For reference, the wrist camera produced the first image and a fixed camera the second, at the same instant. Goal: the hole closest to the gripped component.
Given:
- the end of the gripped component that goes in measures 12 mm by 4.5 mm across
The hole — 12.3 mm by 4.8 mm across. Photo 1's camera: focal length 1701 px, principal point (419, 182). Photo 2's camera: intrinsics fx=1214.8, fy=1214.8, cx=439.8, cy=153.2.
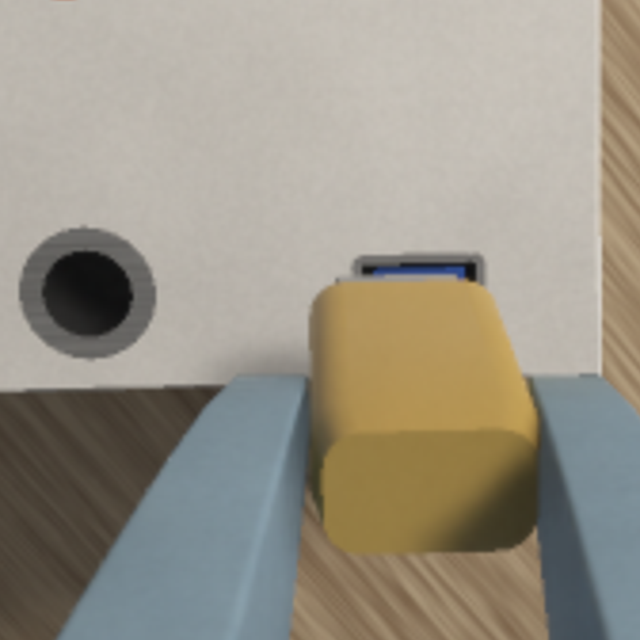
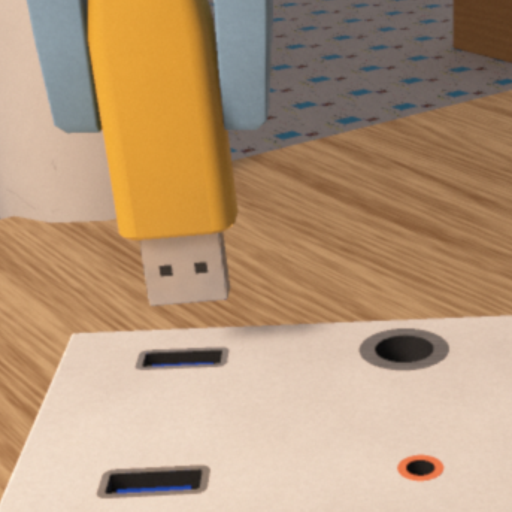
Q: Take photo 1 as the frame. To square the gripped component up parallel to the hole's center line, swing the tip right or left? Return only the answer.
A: Right

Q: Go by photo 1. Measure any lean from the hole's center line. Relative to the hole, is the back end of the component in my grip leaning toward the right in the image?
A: Yes

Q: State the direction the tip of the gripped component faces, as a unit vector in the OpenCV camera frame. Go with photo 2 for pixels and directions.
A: [0.07, 0.95, 0.31]

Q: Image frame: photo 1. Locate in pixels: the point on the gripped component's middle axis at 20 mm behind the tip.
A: (408, 362)

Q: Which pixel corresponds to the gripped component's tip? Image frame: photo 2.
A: (190, 297)

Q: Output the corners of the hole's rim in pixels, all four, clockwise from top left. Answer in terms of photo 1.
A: (360, 264), (476, 261), (477, 304), (362, 307)

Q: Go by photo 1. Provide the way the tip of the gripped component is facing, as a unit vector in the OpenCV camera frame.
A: [-0.06, -0.23, 0.97]

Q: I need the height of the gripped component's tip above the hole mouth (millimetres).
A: 11.7

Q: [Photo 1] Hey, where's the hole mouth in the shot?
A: (419, 284)

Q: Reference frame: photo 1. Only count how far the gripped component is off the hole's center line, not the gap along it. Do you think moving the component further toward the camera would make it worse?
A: Yes

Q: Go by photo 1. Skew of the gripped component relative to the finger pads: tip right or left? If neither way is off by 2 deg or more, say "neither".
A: Left

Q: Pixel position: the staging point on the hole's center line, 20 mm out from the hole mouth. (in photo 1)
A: (419, 343)

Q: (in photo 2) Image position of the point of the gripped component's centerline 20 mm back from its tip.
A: (172, 175)

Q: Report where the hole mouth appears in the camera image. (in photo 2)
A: (182, 358)

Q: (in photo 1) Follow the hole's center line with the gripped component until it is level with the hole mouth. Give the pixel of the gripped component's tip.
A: (398, 264)

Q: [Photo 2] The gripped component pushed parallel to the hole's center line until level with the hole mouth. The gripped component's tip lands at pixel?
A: (195, 364)

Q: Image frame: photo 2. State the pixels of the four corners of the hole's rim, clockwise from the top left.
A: (145, 353), (222, 349), (220, 363), (141, 367)

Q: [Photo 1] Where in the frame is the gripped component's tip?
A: (396, 296)

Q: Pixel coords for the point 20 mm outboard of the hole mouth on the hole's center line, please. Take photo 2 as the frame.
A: (174, 242)

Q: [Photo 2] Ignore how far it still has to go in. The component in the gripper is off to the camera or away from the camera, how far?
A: To the camera, 2.6 mm.

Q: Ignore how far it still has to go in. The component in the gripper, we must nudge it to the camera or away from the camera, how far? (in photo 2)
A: Away from the camera, 2.6 mm.
